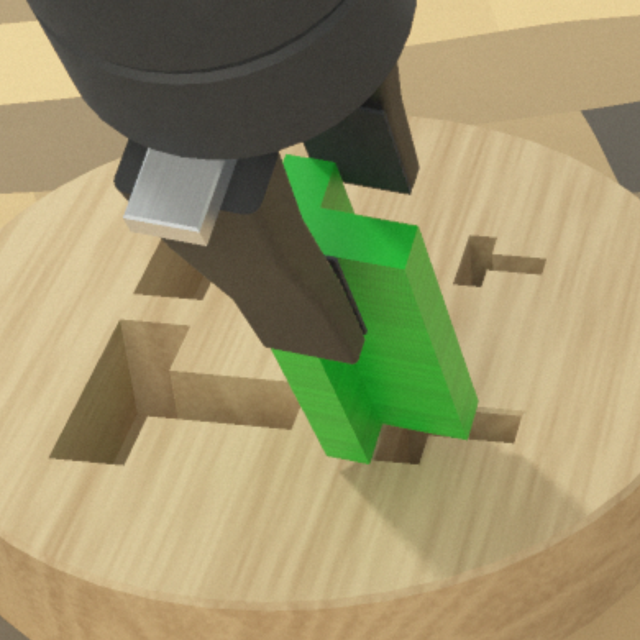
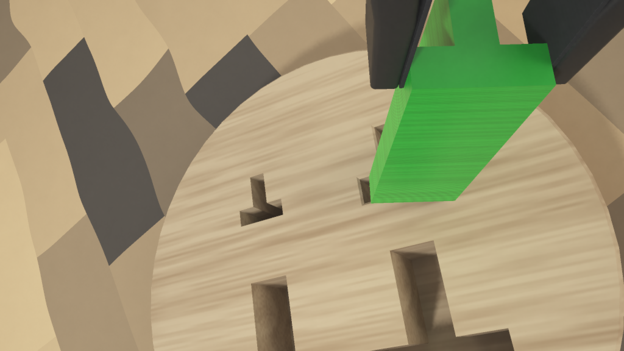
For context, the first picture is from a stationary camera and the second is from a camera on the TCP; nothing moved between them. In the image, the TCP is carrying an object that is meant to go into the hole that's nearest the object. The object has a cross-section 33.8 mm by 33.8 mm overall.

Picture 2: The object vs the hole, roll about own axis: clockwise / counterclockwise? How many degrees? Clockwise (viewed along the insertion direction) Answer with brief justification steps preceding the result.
Across its tip, its midline runs from (368, 164) to (449, 161)
Matched to the hole, that would run from (368, 168) to (448, 157)
So it's rolled about 7° clockwise
Answer: Clockwise, 7°

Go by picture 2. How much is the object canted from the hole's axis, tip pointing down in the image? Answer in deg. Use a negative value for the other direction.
3

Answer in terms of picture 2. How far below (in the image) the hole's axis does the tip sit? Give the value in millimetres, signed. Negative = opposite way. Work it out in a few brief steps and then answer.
Tip at (408, 162), hole at (392, 156)
Gap along the axis ≈ 10.5 mm
Pushed straight in, it lands at (415, 169)
Its miss has a component of 16.2 px down in the image
Scale that way ≈ 2.18 px/mm
Offset = 16.2 / 2.18 = 7.4 mm
Answer: 7.4

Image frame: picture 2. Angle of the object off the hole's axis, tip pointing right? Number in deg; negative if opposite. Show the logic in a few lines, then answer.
Tip at (408, 162)
50 mm back along its center line: (436, 106)
If it were straight, that would be at (366, 119)
The difference has a component of 66.2 px right
At about 3.04 px/mm, that's 66.2 / 3.04 = 21.8 mm
Its back end leans asin(21.8 / 50) = 26° that way, so its tip points left
Answer: -26

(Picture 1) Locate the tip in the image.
(409, 408)

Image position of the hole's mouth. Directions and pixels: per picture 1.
(453, 420)

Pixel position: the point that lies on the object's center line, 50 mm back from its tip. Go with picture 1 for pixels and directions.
(372, 320)

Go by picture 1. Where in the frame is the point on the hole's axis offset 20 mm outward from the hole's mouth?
(448, 360)

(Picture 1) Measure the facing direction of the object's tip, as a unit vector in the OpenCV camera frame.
[0.06, 0.39, 0.92]

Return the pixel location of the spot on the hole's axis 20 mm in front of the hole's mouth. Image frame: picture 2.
(377, 142)

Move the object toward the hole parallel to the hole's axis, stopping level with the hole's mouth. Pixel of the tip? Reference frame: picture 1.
(411, 439)

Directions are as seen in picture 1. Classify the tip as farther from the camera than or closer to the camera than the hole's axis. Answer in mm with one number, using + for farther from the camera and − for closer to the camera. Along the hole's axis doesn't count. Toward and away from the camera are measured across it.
-6.3

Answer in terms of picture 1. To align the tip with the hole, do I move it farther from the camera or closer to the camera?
Farther
